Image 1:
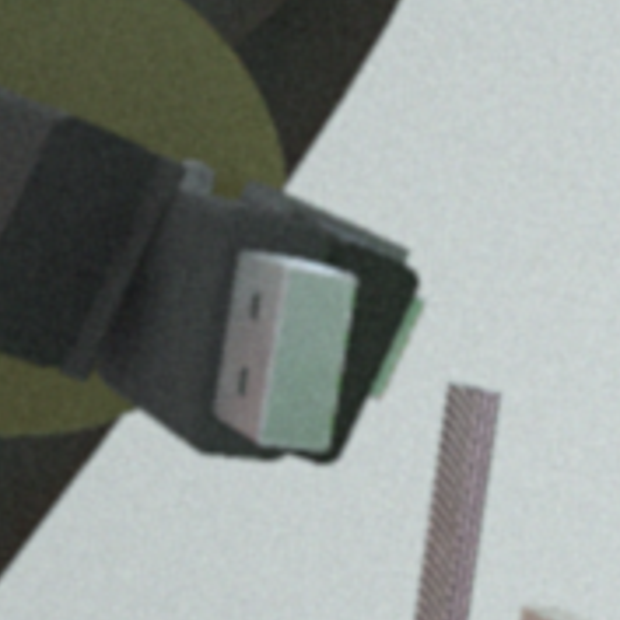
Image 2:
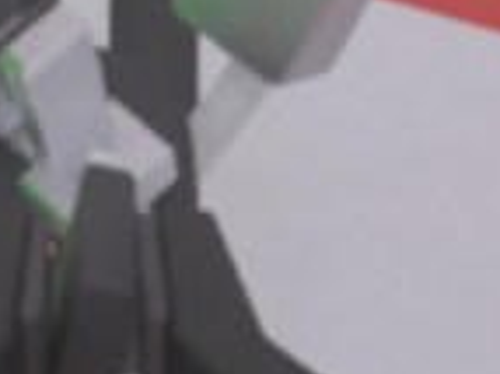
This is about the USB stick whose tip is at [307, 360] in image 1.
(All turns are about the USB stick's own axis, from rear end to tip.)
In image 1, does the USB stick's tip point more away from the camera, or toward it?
toward
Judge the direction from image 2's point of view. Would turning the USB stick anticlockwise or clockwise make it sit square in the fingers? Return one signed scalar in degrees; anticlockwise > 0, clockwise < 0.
14
